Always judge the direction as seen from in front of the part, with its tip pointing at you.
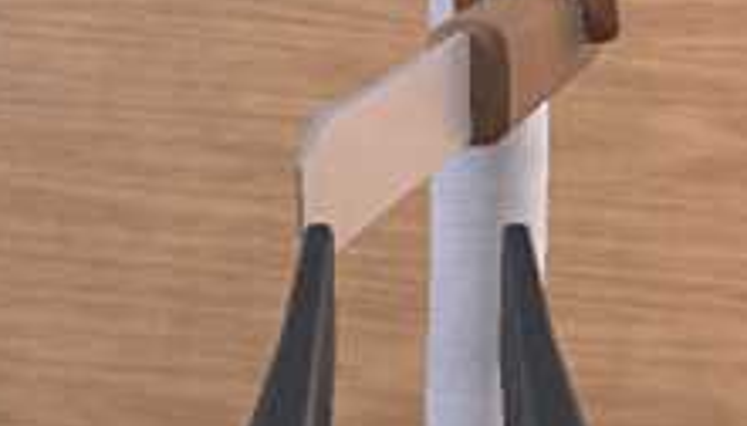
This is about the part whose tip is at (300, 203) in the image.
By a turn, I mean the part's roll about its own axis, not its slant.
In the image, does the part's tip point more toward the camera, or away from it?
toward
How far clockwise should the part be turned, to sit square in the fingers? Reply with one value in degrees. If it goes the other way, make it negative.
-9
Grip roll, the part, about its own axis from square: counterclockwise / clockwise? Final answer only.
clockwise
